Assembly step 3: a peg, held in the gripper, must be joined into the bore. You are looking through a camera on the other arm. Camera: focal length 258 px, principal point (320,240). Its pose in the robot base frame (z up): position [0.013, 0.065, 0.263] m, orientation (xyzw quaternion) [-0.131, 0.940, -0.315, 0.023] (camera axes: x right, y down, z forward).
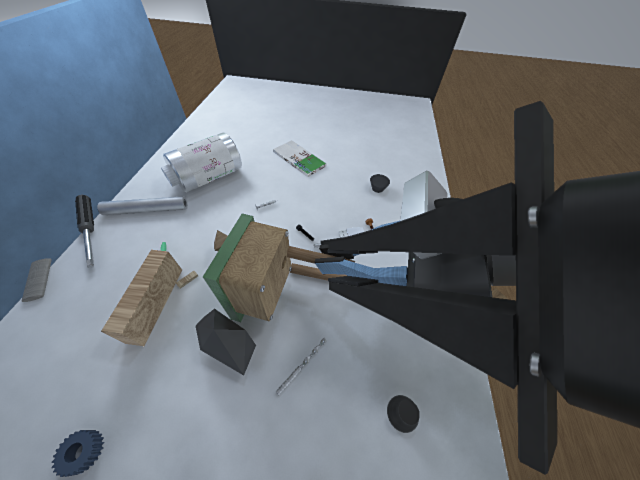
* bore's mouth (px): (284,262)
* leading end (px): (288,251)
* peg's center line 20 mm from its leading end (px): (305,255)
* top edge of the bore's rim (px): (285,256)
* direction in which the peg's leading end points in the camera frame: [-0.97, -0.22, 0.12]
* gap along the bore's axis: 0 mm
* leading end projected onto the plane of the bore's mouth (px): (288,251)
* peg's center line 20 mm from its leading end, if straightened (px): (305,255)
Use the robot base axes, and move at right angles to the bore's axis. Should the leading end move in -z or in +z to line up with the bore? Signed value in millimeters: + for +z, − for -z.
-1
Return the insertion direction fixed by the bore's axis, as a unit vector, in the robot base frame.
[1.00, 0.00, 0.00]
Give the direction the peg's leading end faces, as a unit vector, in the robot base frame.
[1.00, 0.01, -0.01]
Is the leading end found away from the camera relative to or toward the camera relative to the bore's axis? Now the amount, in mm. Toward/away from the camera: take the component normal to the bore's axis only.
Can't tell exactly from this view: somewhere between 4 mm toward and 16 mm away. I'd look again from closer, or from another side.
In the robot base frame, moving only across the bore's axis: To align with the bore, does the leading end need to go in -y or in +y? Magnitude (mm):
15 mm +y
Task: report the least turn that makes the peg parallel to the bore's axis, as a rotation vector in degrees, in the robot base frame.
[0, -1, -1]
